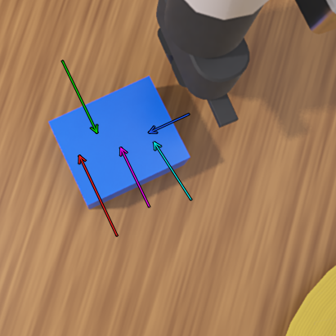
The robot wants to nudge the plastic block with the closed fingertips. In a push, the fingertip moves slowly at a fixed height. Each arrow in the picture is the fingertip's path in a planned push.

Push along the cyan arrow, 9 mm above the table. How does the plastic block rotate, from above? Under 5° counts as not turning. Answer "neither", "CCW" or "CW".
CCW
